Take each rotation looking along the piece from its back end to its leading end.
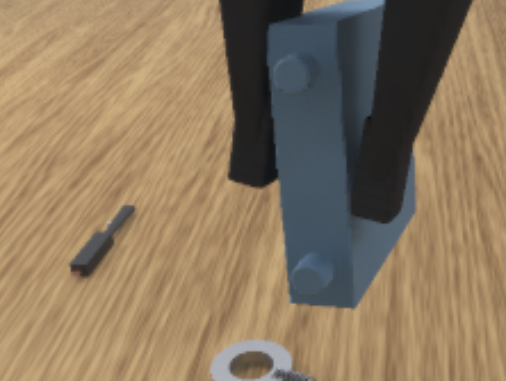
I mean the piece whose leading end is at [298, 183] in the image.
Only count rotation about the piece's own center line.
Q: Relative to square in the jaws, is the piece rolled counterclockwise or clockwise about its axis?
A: clockwise

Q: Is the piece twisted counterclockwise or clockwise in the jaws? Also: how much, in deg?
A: clockwise, 12°
